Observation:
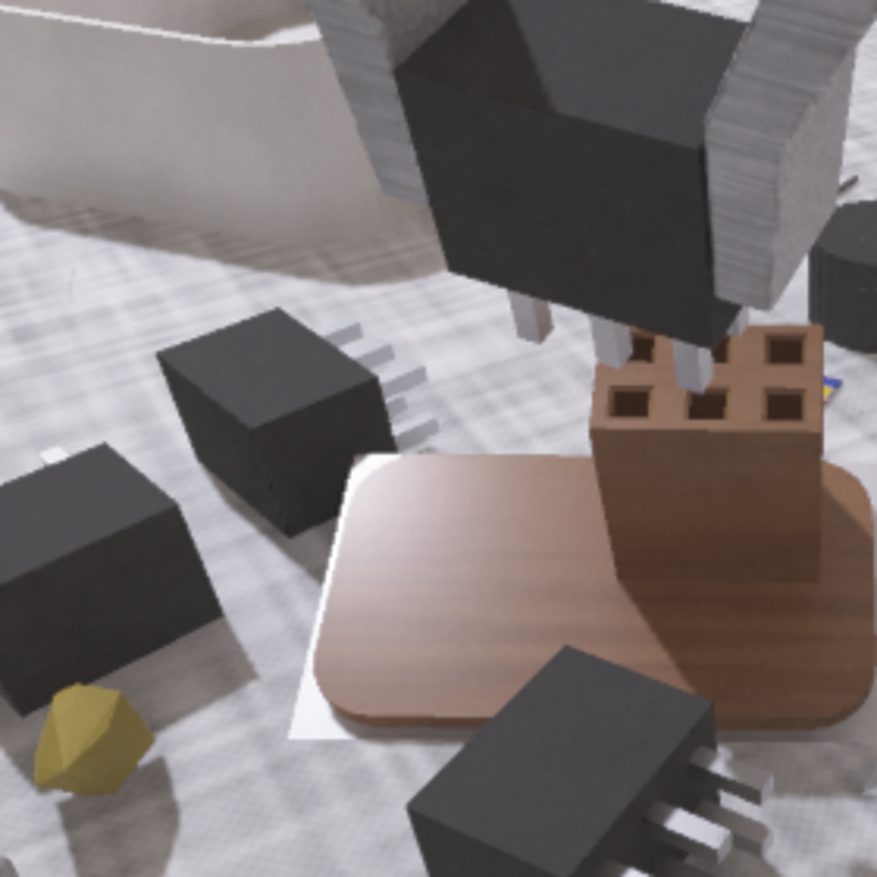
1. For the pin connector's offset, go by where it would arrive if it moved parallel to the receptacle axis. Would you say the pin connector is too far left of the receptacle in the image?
Yes
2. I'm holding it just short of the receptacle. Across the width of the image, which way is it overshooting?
To the left.
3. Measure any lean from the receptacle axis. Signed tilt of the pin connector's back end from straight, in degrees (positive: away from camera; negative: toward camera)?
+2°
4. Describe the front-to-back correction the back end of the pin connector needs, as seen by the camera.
Leaning toward the camera
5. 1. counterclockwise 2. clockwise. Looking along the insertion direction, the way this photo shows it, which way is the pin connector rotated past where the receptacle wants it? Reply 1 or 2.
2
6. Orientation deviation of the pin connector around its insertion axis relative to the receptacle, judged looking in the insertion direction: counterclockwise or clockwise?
clockwise
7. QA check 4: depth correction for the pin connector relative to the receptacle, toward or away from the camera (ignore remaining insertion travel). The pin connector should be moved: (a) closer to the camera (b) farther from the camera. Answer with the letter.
b
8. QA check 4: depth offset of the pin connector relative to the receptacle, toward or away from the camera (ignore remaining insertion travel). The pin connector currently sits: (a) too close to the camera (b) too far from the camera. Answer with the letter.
a
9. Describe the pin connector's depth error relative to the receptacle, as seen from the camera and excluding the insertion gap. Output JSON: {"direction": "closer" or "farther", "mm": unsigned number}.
{"direction": "closer", "mm": 12.6}
